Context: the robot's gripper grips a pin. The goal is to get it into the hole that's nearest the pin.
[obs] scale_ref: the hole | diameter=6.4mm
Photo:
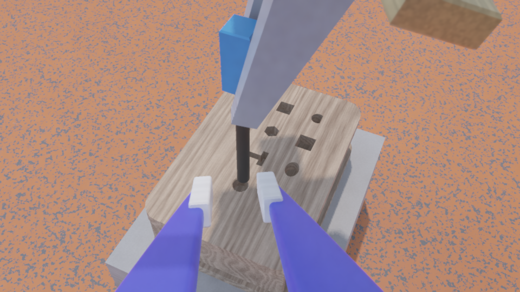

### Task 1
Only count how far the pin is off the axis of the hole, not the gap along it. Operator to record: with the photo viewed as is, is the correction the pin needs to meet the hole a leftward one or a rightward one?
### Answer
Leftward

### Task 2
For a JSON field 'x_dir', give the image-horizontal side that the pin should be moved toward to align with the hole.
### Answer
left

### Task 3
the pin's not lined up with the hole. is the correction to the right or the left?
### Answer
to the left
